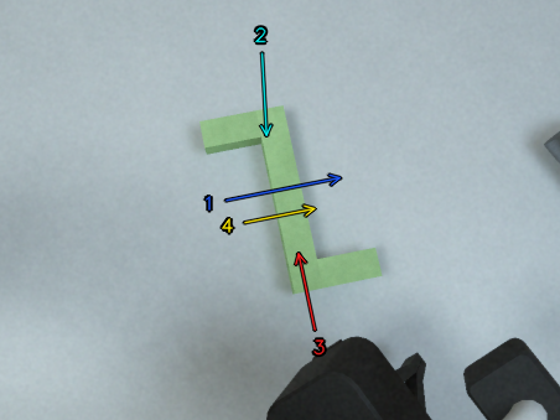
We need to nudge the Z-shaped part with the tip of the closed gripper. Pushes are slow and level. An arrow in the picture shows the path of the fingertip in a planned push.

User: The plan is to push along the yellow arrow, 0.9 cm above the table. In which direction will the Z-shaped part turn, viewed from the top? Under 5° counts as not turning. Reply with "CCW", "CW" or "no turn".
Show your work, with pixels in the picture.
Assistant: The push goes from [244, 222] to [314, 208].
In the picture, it goes mostly right.
The center of mass is at [287, 199].
The push's line passes below the center of mass.
Pushing right, below the center of mass, turns it counterclockwise.
Answer: CCW
